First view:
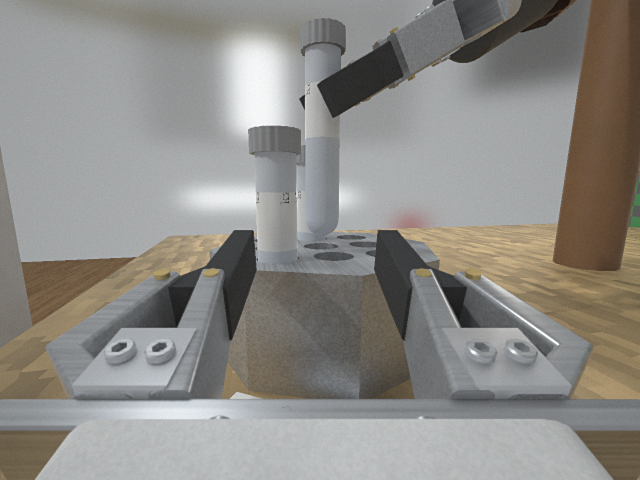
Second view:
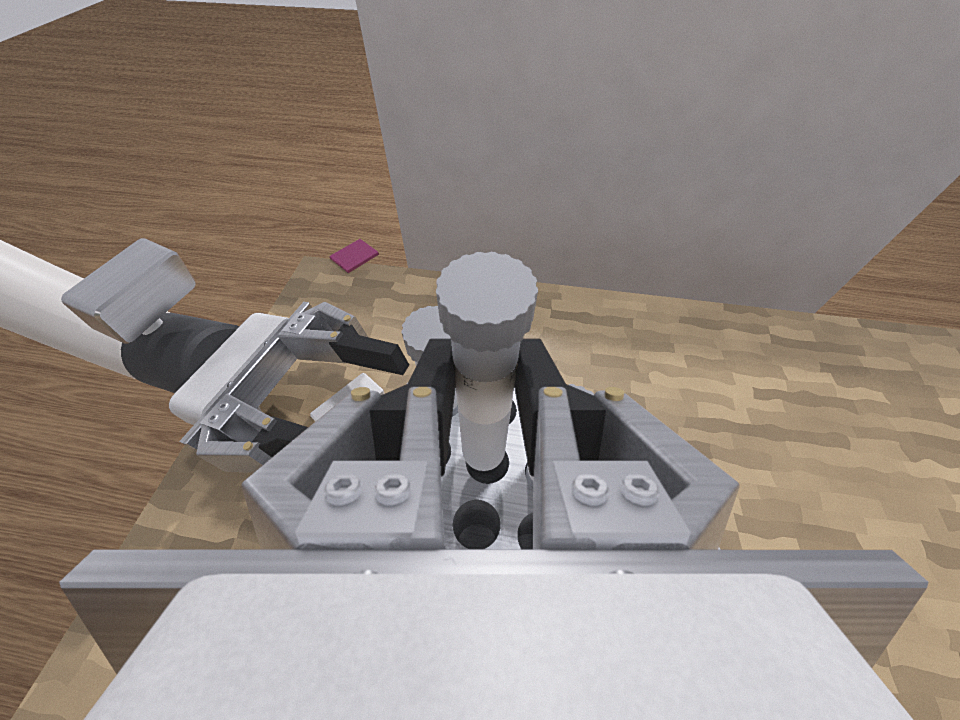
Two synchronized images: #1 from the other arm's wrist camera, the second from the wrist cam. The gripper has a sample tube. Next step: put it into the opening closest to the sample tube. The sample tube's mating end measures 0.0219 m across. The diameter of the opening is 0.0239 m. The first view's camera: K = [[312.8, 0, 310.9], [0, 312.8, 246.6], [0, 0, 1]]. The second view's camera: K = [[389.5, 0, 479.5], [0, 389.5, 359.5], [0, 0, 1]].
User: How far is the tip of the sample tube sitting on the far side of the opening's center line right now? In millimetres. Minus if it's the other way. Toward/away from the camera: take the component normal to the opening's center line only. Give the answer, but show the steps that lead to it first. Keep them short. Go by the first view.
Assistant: The first view: bottom at (322, 235), opening at (321, 246)
The second view: bottom at (483, 456), opening at (487, 461)
Let g be the gap along the axis, d the offset away from the first view's camera, and s the offset to the right in the first view
s ≈ 0.7 mm
In the first view it looks 7.3 mm out along the axis: 0.98 g + 0.18 d = 7.3
In the second view it looks -2.2 mm across the axis (right is positive): 0.94 d - 0.35 s = -2.2
Solving: g = 7.8 mm, d = -2.1 mm
=> -2.1
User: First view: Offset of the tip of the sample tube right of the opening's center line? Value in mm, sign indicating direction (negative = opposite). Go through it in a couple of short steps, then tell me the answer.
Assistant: Bottom at (322, 235), opening at (321, 246)
Gap along the axis ≈ 7.8 mm
Pushed straight in, it lands at (322, 246)
Its miss has a component of 1.0 px right
Scale that way ≈ 1.47 px/mm
Offset = 1.0 / 1.47 = 0.7 mm
=> +0.7
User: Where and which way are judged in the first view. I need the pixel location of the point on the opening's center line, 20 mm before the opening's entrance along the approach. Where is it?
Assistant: (321, 216)
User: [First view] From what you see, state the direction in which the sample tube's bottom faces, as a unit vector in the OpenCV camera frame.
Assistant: [0.00, 0.98, 0.19]
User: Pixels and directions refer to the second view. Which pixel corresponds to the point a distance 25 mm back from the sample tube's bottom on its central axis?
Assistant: (483, 436)
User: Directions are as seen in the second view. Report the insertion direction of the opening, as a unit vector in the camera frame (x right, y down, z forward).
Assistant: [0.00, 0.57, 0.82]
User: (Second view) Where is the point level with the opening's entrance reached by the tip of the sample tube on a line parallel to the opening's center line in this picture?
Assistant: (483, 461)
